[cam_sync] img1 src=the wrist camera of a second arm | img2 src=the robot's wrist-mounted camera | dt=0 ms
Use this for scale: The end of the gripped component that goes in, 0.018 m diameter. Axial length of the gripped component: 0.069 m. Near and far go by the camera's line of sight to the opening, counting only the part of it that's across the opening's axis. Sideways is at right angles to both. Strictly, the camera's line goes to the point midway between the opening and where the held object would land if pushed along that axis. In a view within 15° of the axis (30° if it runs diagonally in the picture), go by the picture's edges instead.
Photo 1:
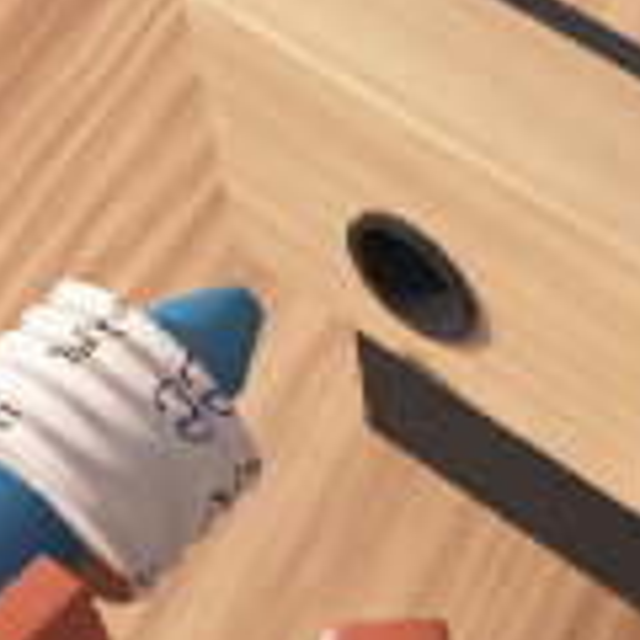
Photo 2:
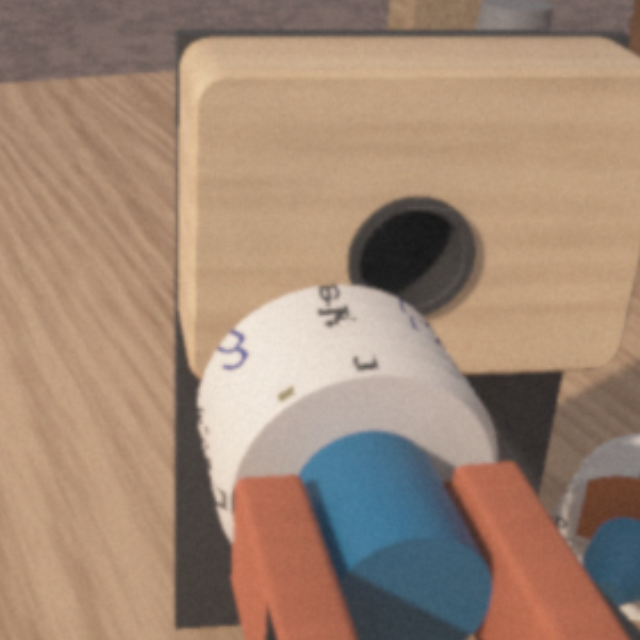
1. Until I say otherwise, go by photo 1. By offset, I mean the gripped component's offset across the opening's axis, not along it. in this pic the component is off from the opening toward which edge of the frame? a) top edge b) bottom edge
a
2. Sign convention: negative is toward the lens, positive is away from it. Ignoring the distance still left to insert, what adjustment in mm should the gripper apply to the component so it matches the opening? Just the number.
-19.5
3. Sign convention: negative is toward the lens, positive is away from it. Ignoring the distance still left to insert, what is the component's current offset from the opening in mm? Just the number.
19.5
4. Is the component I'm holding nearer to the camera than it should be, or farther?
It's farther than it should be.
